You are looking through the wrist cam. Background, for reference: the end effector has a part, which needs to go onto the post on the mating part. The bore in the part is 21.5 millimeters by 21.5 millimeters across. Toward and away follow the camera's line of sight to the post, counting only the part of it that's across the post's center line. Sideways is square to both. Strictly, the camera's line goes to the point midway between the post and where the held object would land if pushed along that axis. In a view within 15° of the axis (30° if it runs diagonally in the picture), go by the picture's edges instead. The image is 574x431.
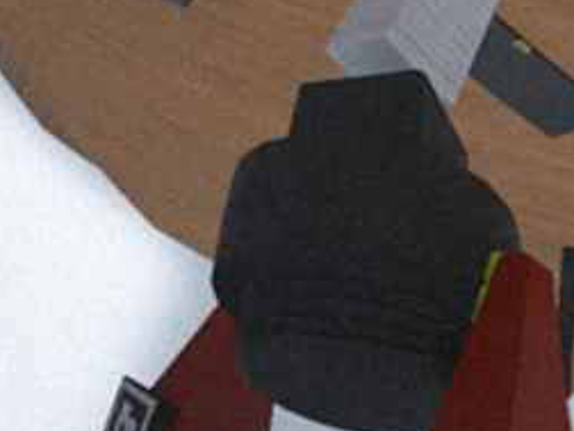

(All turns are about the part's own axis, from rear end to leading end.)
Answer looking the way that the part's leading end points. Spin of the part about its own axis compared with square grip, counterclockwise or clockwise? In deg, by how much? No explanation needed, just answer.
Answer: 21 degrees clockwise
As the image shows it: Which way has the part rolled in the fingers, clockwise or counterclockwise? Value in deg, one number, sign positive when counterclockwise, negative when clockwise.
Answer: -21
